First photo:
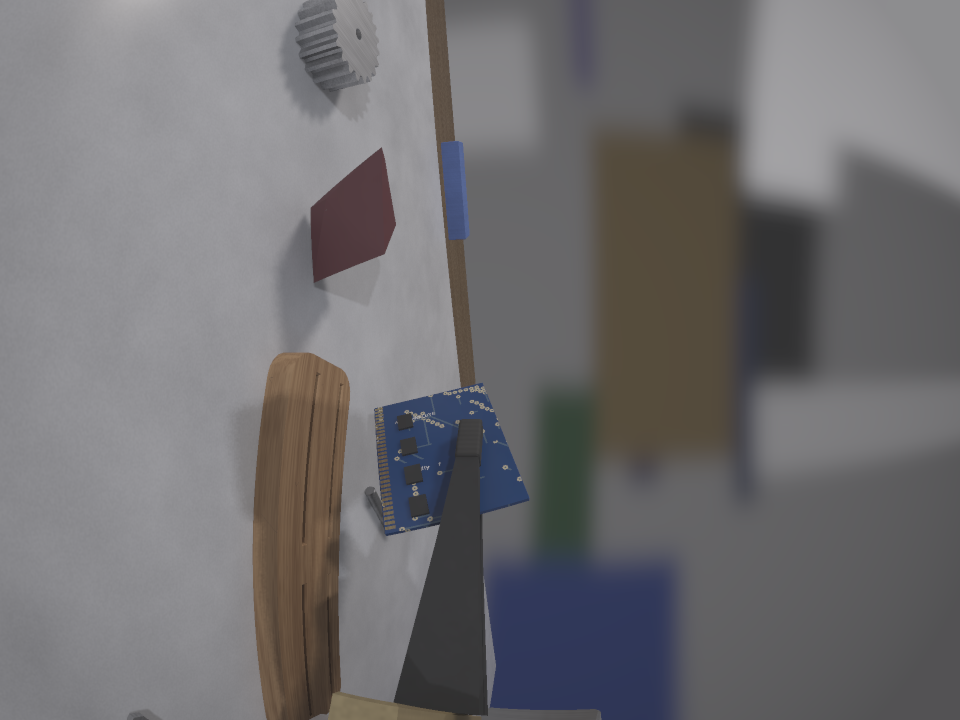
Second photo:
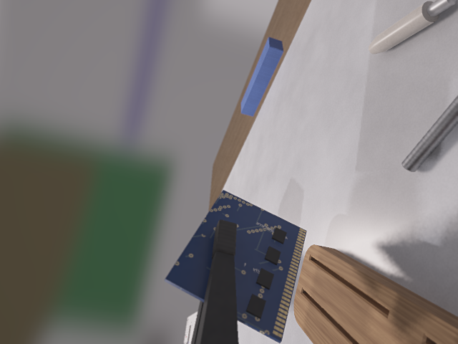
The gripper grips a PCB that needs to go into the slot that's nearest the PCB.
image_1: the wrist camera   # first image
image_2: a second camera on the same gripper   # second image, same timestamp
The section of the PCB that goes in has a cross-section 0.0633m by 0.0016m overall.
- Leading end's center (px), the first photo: (378, 464)
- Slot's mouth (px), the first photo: (334, 461)
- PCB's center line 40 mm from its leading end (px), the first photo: (479, 440)
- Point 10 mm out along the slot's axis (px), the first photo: (355, 464)
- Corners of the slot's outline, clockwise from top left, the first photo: (340, 386), (342, 387), (331, 535), (328, 535)
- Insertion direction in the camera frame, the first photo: [-0.99, -0.01, 0.16]
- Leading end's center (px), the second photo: (295, 277)
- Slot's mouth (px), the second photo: (340, 279)
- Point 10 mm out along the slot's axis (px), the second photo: (320, 275)
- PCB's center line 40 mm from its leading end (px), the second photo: (216, 237)
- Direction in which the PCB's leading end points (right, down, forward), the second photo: [0.89, 0.43, -0.11]
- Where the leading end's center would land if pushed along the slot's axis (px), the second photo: (337, 284)
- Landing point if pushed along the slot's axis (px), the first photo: (330, 458)

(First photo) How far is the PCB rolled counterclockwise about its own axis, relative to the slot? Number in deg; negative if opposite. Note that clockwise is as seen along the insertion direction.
-37

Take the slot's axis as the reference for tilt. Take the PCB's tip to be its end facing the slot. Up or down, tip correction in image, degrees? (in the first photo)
Up 18°

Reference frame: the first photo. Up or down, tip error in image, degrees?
Down 18°

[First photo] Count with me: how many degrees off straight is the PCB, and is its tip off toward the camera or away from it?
12 degrees, toward the camera.

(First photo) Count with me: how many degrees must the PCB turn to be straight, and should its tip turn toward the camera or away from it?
12 degrees, away from the camera.

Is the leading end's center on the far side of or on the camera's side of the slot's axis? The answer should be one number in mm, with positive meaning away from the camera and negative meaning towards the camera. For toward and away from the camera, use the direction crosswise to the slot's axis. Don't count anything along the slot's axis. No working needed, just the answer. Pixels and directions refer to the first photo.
-3.0

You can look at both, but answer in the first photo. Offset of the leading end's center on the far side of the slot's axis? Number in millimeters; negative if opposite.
-3.0

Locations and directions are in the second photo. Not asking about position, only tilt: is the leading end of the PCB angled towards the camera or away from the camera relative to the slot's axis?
Towards

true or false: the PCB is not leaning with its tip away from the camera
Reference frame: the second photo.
true
